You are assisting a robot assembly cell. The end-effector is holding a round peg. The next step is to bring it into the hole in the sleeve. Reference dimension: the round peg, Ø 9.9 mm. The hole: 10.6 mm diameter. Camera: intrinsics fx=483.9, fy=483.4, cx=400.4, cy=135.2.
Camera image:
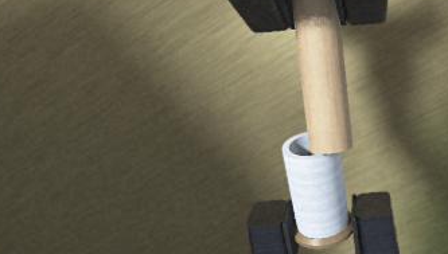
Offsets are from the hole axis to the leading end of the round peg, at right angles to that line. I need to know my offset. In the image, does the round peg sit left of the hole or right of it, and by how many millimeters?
Right of it, 4.6 mm

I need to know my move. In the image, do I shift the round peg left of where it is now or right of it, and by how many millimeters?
Left of it, 4.6 mm

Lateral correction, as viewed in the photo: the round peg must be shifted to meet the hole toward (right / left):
Left

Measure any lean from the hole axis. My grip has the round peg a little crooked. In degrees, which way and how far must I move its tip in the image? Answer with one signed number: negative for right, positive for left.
-2°

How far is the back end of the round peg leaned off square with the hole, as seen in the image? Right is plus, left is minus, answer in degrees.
2°

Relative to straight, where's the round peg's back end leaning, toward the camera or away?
It's leaning away from the camera.

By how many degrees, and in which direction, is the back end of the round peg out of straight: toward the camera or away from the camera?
16°, away from the camera

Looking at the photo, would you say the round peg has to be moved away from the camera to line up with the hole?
Yes
